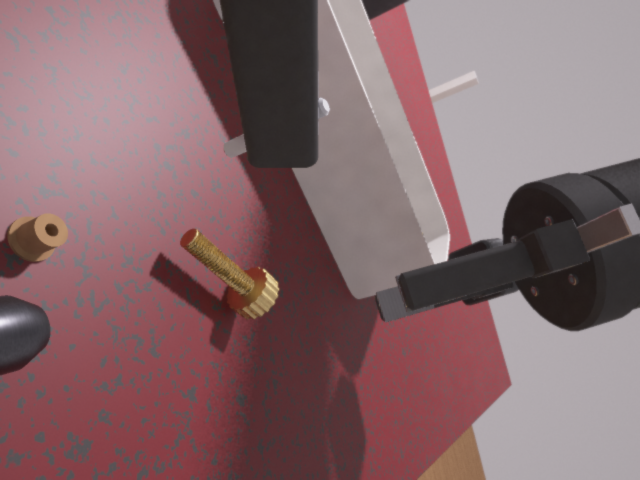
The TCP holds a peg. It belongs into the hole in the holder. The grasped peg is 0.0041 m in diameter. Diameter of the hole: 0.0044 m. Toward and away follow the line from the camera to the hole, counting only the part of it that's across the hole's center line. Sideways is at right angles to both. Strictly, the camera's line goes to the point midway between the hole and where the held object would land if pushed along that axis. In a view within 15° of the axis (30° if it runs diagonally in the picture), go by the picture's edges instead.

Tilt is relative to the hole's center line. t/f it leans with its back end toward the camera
true

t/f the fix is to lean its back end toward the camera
false

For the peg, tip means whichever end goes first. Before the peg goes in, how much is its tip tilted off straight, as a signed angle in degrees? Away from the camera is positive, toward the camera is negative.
+4°
